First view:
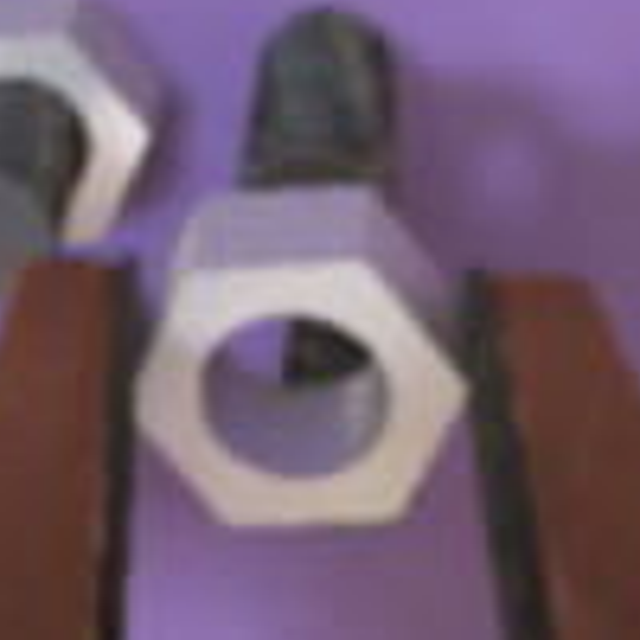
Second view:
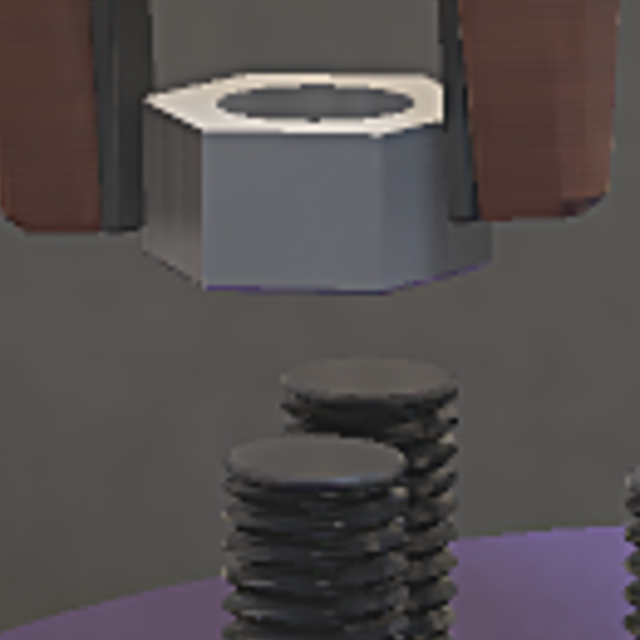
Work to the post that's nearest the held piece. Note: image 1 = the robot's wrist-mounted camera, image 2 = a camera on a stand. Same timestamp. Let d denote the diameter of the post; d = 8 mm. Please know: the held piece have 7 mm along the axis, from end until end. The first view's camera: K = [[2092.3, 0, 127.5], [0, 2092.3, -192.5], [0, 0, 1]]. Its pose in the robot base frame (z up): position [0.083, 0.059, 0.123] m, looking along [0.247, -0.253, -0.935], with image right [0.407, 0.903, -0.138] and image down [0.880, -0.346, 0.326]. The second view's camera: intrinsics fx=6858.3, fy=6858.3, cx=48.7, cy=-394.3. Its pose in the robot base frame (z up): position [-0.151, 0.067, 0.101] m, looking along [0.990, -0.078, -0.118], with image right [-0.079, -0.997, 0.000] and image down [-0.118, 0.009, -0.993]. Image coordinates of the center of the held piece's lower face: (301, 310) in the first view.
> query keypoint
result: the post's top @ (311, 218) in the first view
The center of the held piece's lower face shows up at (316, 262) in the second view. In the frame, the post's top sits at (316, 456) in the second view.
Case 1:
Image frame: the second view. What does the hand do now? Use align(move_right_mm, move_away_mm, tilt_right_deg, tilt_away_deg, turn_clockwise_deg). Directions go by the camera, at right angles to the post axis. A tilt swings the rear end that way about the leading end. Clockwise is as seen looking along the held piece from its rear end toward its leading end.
align(0.0, 0.0, 1, 0, 0)
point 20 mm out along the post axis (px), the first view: (284, 468)
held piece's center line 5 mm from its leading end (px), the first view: (296, 373)
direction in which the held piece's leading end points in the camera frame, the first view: [0.13, -0.33, 0.94]
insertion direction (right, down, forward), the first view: [0.14, -0.33, 0.94]
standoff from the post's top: 8.3 mm
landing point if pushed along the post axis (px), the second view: (315, 456)
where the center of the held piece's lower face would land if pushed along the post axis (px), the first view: (311, 218)
